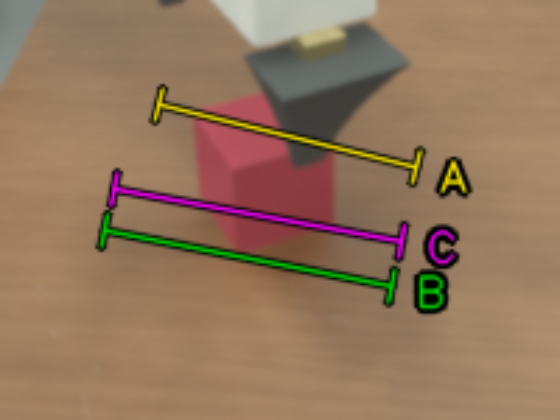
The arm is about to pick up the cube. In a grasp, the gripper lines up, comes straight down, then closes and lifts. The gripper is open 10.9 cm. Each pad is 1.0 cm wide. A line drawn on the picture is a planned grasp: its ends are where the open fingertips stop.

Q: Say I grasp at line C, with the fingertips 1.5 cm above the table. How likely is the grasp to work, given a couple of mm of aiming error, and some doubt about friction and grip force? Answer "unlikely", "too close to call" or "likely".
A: unlikely
